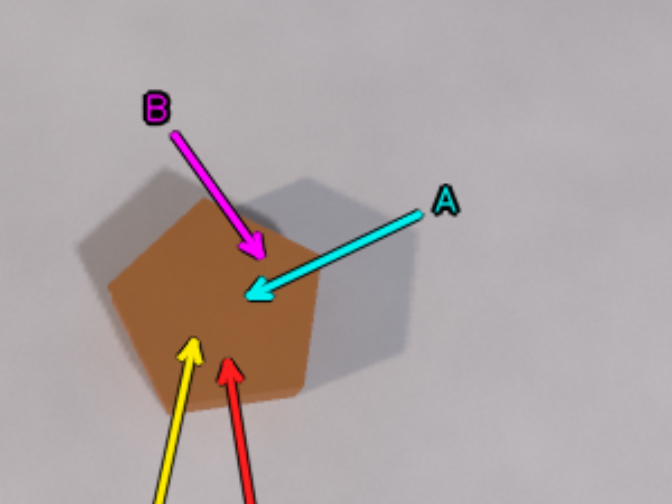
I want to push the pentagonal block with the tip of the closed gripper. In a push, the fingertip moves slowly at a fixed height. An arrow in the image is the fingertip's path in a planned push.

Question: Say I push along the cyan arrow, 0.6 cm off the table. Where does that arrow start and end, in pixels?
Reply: From [418, 214] to [250, 295]

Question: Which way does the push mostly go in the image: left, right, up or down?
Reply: left

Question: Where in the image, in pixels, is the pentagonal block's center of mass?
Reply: [219, 312]

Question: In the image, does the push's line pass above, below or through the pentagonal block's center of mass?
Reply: Through it

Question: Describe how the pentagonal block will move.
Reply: It slides along with almost no turn.
